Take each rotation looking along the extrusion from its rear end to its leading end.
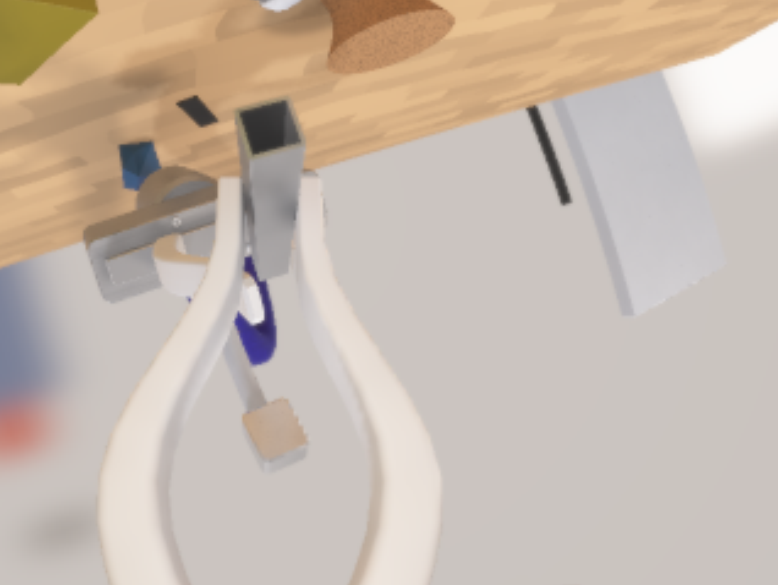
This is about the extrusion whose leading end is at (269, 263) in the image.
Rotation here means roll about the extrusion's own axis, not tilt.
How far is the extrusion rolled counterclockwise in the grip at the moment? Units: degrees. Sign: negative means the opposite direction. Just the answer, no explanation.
+17

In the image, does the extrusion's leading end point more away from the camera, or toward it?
away
